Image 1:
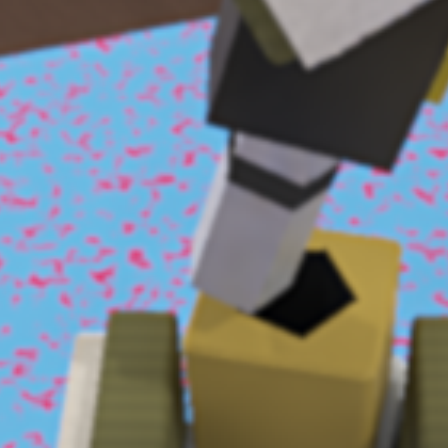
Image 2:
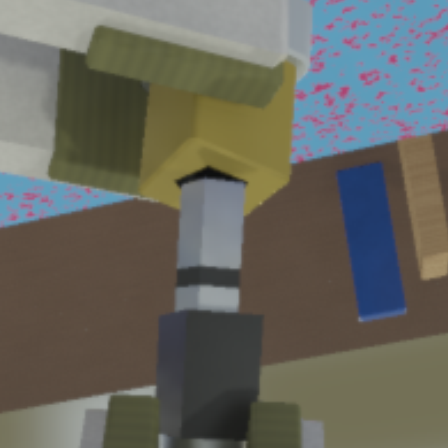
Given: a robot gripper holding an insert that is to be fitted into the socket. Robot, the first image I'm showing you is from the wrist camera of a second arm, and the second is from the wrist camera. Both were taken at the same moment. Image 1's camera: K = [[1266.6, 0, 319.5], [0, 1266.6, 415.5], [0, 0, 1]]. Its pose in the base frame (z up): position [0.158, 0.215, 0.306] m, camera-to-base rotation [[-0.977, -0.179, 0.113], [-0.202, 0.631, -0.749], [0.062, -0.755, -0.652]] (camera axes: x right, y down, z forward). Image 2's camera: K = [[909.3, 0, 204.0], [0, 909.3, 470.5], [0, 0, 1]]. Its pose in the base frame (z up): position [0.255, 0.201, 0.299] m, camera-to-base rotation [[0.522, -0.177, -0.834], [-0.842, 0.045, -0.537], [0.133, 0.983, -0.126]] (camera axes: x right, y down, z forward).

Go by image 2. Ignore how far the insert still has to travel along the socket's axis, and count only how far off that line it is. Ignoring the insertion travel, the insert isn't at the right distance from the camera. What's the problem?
It's too close to the camera.

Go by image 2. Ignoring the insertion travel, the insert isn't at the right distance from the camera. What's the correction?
Move it farther from the camera.

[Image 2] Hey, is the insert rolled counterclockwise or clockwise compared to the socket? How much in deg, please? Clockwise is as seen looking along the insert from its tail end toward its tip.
Counterclockwise, 11 degrees

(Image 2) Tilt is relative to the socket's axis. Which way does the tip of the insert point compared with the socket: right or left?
Left

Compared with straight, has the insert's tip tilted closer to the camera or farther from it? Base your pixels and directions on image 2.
Closer to the camera.

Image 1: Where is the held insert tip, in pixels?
[234, 276]

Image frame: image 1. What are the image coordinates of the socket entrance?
[295, 290]

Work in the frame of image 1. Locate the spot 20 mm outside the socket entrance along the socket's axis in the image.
[293, 67]

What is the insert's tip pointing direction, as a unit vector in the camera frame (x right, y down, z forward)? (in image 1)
[-0.32, 0.65, 0.69]

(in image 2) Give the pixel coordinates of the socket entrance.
[212, 188]

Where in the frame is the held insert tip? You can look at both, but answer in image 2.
[216, 186]

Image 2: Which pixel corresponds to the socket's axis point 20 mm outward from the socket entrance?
[198, 345]

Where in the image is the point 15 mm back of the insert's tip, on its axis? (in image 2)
[209, 320]

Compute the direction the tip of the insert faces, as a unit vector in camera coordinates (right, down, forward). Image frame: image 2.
[0.05, -0.99, -0.09]

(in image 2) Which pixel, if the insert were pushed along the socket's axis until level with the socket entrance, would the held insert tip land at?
[217, 167]

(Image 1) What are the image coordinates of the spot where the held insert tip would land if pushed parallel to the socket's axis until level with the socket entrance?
[236, 298]
